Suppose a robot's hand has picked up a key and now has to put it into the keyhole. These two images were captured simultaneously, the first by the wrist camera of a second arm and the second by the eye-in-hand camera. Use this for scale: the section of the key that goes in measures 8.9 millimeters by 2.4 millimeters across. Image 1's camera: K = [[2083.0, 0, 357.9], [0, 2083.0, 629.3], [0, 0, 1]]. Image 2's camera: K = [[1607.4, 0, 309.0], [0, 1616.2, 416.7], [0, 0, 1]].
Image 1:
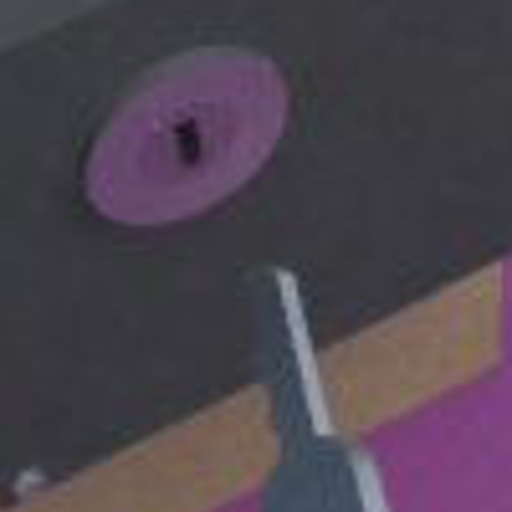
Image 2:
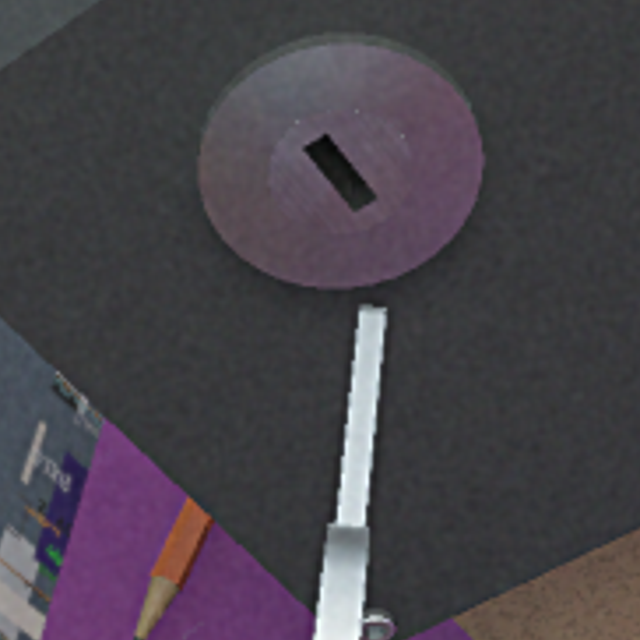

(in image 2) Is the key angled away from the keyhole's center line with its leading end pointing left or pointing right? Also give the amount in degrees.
10° right
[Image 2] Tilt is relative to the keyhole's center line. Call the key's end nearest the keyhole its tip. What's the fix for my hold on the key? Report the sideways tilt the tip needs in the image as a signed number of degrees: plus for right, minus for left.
-10°
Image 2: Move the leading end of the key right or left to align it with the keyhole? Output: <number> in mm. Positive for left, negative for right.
1.6
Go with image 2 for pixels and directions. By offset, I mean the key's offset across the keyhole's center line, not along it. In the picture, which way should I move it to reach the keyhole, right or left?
left
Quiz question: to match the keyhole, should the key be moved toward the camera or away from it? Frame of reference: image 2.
Toward it
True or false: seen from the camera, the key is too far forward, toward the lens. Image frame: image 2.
False
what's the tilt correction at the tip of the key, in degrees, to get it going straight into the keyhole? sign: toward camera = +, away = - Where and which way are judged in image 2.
-15°
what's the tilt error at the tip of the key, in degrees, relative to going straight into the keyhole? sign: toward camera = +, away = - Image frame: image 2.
+15°
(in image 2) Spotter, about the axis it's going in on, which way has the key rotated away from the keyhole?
Clockwise
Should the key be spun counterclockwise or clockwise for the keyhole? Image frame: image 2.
Counterclockwise
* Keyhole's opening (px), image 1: (188, 143)
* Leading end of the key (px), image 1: (260, 269)
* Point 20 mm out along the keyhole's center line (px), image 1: (261, 255)
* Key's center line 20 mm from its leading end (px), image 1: (295, 411)
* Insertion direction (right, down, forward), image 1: [-0.49, -0.79, 0.37]
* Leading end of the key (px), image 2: (373, 315)
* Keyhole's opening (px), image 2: (340, 173)
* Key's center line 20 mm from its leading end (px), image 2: (353, 499)
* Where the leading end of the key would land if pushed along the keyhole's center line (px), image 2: (359, 198)
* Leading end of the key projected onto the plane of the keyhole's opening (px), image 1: (191, 161)
